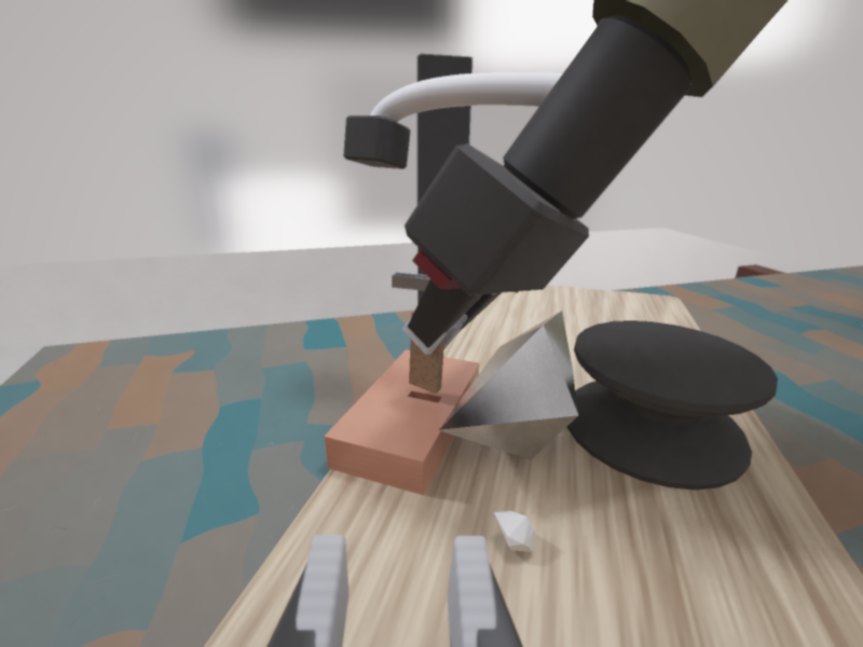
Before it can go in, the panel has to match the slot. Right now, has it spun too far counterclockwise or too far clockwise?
clockwise
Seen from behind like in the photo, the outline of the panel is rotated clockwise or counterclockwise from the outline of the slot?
clockwise
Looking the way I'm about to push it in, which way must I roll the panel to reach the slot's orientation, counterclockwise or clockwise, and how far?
Counterclockwise, 10°.
